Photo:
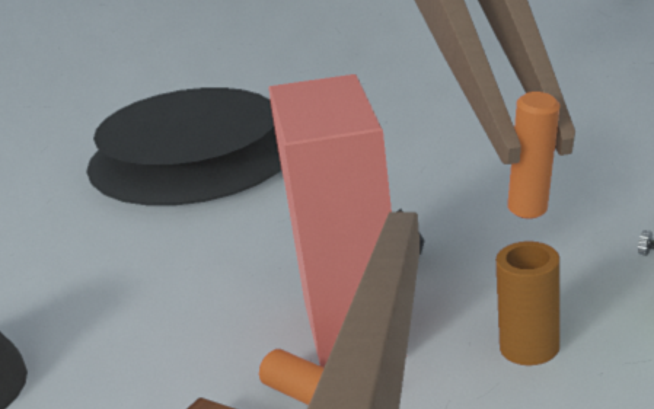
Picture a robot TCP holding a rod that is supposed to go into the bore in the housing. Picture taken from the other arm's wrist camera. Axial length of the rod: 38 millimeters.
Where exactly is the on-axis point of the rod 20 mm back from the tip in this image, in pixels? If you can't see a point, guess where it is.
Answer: [533, 153]
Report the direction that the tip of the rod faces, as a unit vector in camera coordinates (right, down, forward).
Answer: [-0.08, 0.81, 0.58]
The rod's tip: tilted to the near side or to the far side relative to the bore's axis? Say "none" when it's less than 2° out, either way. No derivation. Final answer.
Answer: Far side
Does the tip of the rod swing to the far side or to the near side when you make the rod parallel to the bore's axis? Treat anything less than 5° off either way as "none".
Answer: none
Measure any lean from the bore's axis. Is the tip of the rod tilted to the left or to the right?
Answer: The tip is tilted to the left.
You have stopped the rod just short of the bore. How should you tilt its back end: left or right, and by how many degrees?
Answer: Left, 6°
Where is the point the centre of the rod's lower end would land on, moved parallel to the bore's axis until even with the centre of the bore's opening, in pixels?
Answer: [528, 259]
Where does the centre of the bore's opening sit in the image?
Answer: [527, 257]
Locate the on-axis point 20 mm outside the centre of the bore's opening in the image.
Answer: [526, 202]
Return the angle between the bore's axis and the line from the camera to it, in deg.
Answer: 57°
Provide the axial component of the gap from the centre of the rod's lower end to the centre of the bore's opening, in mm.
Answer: 18 mm
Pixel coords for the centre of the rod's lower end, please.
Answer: [527, 209]
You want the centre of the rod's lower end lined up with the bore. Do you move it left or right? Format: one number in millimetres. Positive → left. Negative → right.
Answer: 0
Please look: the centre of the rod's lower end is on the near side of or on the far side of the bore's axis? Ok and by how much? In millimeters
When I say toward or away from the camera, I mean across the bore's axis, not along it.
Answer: Near side, 1 mm
